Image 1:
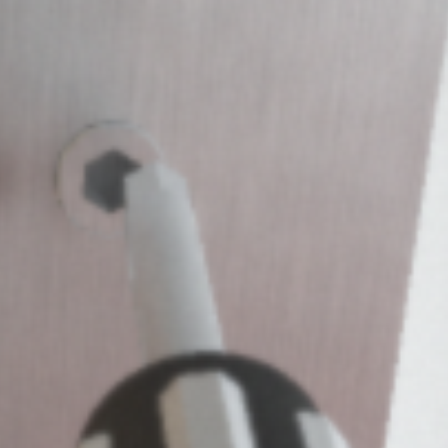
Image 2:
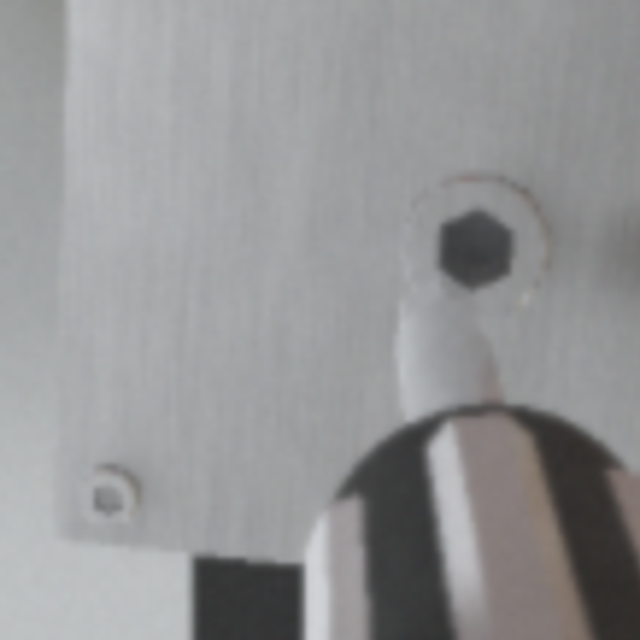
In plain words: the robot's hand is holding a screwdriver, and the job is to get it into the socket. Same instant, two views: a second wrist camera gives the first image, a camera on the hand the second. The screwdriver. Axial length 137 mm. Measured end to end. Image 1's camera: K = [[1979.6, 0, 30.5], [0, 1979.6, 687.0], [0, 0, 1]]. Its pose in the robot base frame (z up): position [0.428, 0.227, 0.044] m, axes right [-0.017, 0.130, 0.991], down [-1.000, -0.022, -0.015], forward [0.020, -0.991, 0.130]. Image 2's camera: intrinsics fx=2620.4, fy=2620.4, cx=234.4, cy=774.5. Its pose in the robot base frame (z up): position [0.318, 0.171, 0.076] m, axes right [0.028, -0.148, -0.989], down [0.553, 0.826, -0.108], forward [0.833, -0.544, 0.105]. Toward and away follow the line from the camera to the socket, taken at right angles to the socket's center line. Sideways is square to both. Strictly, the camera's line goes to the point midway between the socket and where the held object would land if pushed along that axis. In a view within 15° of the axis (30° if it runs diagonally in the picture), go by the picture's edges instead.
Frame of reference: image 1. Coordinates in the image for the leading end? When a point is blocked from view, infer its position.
(153, 193)

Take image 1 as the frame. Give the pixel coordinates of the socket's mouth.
(112, 181)

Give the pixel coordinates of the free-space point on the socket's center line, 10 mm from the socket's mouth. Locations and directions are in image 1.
(125, 205)

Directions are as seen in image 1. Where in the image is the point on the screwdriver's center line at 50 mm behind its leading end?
(185, 374)

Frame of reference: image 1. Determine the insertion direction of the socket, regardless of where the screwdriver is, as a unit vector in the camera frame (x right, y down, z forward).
[-0.12, -0.50, 0.86]

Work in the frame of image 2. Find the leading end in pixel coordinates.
(437, 319)

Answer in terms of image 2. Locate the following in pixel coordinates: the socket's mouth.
(475, 250)

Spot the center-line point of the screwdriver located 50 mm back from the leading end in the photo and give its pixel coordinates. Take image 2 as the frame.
(468, 479)

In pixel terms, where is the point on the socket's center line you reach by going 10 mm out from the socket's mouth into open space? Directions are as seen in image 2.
(468, 277)

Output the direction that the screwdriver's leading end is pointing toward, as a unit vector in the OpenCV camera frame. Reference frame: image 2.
[0.03, -0.39, 0.92]

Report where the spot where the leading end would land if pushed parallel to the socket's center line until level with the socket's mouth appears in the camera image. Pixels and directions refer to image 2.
(448, 277)

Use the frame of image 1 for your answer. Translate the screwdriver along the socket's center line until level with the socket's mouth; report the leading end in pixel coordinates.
(132, 158)

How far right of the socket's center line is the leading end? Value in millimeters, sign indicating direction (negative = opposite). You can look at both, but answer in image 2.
-2.4

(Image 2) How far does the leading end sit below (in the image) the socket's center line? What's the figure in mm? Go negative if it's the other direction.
2.6

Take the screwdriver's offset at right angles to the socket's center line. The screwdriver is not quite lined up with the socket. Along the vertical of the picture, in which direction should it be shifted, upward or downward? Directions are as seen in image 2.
Upward

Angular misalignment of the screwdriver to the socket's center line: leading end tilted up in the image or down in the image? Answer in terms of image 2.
down

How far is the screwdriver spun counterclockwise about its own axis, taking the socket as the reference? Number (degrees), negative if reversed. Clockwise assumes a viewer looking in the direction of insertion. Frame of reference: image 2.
2

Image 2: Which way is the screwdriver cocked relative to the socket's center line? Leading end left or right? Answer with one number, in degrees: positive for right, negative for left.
-7

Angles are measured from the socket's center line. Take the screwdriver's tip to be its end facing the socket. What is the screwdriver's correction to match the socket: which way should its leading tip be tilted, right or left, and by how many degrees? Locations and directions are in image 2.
Right, 7 degrees
